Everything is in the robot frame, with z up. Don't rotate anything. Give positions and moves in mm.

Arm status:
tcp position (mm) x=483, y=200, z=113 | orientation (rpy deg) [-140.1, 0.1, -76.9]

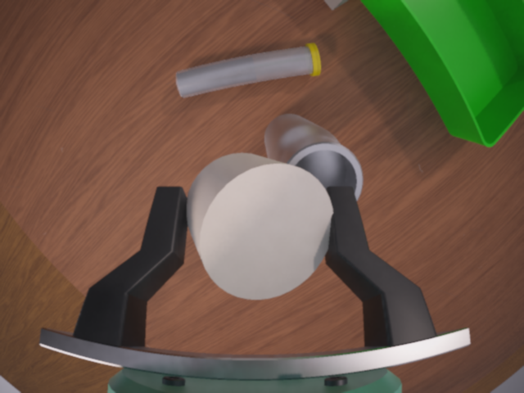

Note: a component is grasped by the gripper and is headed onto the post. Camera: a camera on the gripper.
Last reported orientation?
[-140.1, 0.1, -76.9]
